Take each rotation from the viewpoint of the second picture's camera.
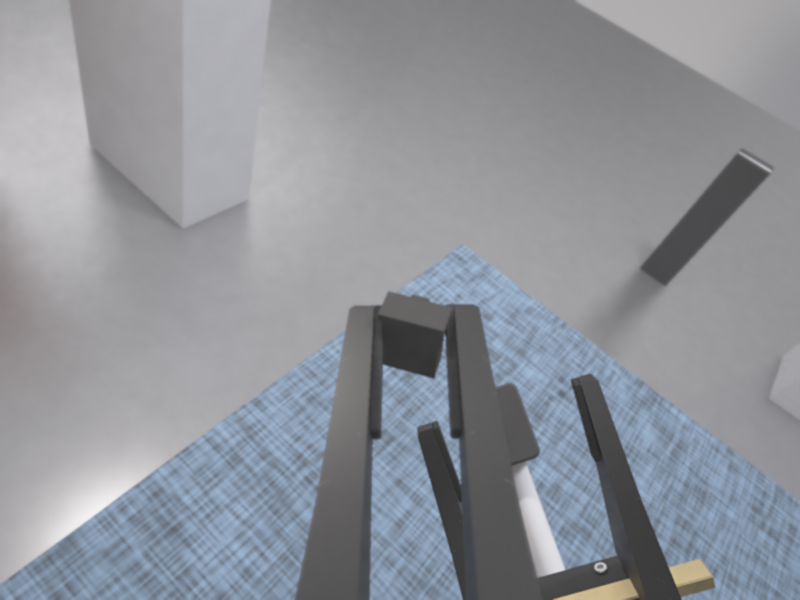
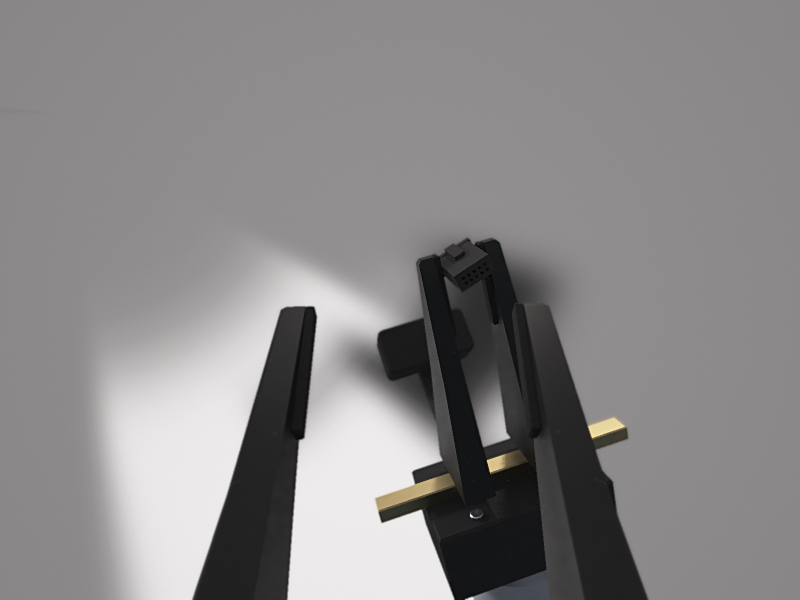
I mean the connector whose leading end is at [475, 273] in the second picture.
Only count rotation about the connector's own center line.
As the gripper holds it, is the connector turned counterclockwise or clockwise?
Counterclockwise

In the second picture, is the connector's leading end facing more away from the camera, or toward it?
Toward
